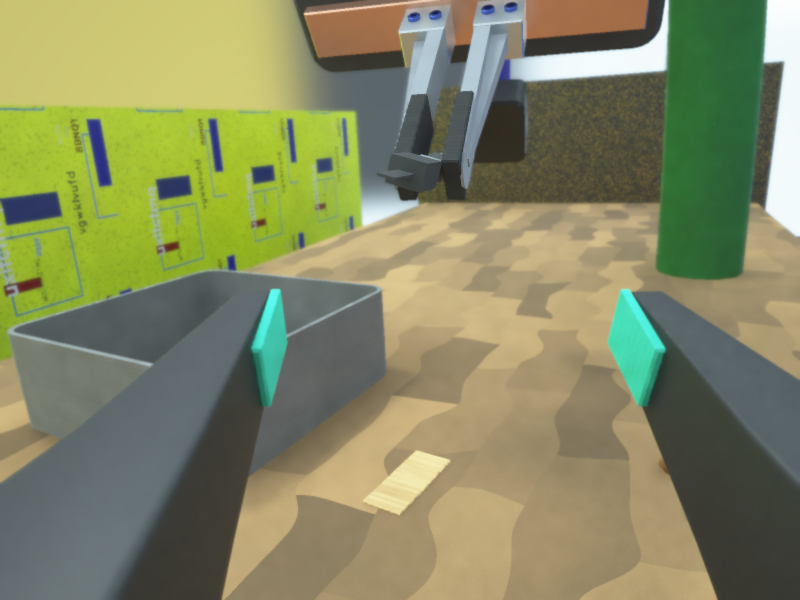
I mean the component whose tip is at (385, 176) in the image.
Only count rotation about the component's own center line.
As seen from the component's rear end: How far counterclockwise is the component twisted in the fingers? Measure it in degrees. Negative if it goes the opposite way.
17
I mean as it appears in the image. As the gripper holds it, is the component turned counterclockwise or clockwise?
Clockwise
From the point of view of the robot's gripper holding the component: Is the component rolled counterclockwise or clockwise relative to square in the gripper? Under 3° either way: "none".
Counterclockwise
